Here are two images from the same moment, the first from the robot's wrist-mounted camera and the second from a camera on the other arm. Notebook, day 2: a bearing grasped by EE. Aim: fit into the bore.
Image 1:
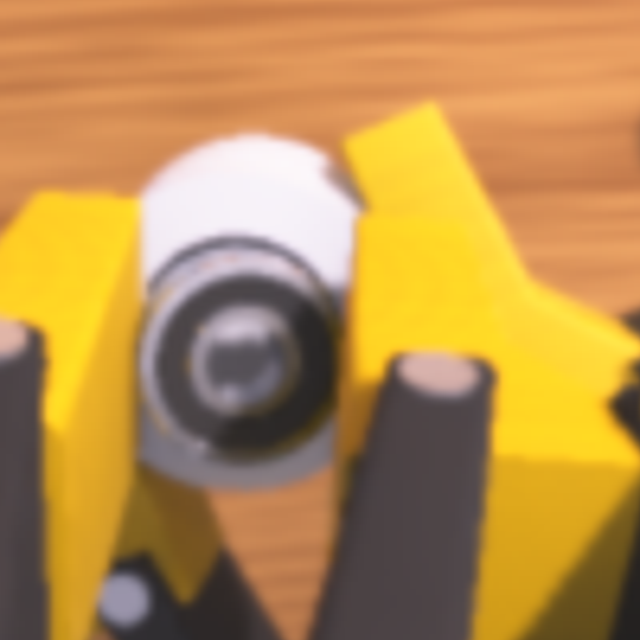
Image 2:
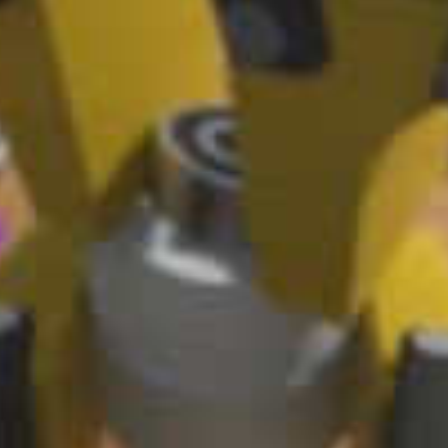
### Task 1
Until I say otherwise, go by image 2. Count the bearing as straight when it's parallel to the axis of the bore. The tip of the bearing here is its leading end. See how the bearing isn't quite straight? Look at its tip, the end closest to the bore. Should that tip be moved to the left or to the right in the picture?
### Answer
Right
